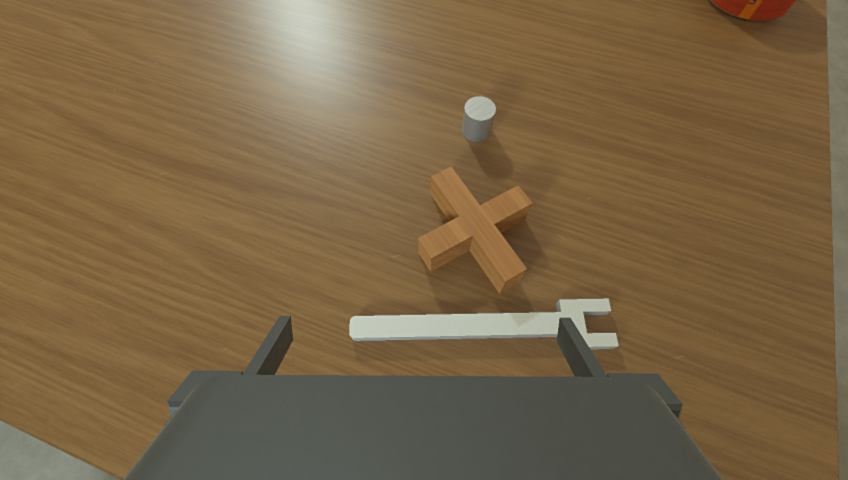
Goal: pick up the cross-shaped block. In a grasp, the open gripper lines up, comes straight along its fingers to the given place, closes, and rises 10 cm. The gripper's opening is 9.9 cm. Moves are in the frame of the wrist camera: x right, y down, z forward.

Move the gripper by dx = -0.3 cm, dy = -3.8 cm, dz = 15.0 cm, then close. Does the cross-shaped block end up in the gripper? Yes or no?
No

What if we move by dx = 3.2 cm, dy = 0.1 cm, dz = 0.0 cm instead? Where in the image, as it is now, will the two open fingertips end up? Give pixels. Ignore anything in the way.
(377, 330) and (643, 331)

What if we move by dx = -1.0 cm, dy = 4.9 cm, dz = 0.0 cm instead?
(265, 457) and (530, 459)
